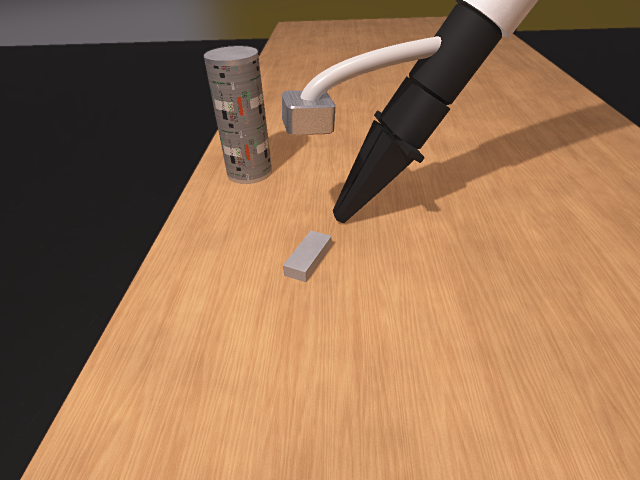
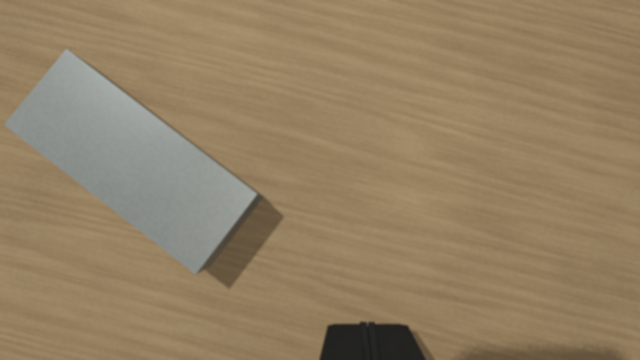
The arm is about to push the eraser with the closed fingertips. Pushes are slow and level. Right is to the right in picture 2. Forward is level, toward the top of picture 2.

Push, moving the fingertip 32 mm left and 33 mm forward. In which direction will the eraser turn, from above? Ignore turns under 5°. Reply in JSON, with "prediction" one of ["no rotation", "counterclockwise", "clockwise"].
{"prediction": "counterclockwise"}

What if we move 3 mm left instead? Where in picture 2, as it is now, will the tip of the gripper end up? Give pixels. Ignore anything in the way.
[351, 334]
